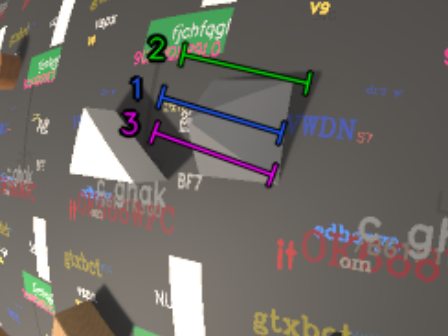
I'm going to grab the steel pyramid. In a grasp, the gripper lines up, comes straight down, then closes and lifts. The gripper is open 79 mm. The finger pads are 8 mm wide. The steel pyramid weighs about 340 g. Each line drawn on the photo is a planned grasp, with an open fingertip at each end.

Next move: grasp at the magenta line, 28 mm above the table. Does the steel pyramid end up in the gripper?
No.
